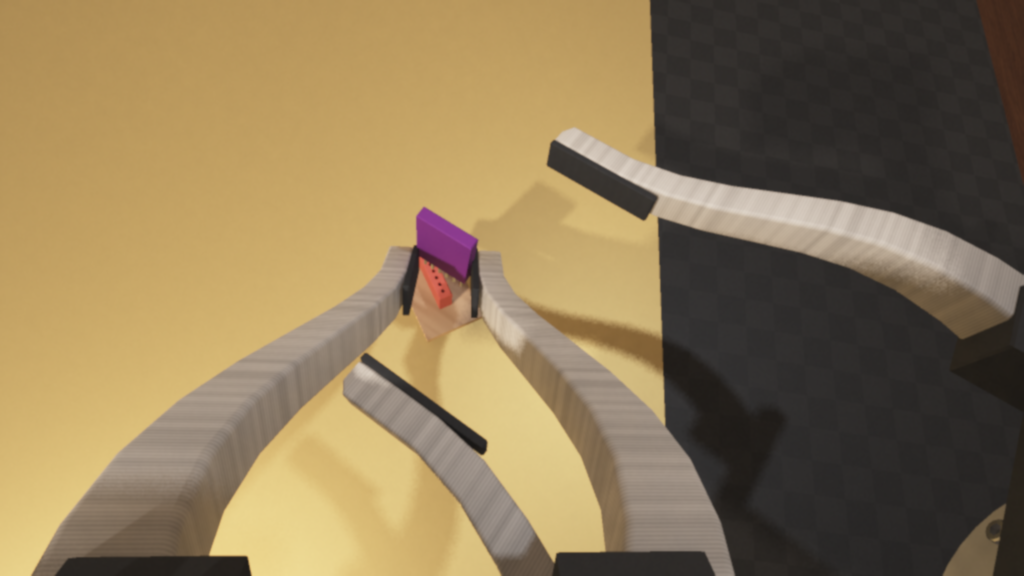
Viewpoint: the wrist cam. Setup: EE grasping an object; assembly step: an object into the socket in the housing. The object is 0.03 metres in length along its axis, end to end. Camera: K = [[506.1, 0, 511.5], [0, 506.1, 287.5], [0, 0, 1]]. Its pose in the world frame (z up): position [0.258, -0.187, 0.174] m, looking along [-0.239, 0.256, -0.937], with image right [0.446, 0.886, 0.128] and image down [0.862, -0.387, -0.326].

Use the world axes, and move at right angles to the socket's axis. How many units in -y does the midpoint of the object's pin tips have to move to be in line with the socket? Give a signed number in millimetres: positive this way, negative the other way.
0.3
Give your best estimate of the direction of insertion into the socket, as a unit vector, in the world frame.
[0.00, 0.00, -1.00]
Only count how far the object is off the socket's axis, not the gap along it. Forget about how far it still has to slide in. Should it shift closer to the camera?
No
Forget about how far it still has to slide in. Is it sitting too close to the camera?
Yes
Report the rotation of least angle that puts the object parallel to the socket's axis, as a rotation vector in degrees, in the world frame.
[3, 1, 0]
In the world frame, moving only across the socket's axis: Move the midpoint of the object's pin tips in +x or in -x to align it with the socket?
-x
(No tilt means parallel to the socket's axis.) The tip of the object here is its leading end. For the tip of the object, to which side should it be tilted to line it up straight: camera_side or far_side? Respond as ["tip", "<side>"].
["tip", "far_side"]
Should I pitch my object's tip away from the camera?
Yes.
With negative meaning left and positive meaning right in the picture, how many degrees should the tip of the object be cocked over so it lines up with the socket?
2°
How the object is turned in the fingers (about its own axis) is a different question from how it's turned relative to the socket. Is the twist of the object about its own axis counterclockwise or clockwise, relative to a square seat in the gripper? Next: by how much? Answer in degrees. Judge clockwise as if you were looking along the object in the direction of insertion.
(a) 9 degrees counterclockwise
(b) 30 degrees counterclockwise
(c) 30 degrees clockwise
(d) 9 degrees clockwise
c
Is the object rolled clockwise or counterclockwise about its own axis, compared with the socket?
Counterclockwise
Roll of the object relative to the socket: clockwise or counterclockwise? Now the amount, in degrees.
Counterclockwise, 32 degrees
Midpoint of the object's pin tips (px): (443, 274)
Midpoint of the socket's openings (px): (435, 274)
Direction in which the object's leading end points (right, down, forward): [-0.16, 0.36, 0.92]
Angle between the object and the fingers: 47 degrees
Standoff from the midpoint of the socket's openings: 13.6 mm
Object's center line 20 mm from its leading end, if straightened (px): (443, 247)
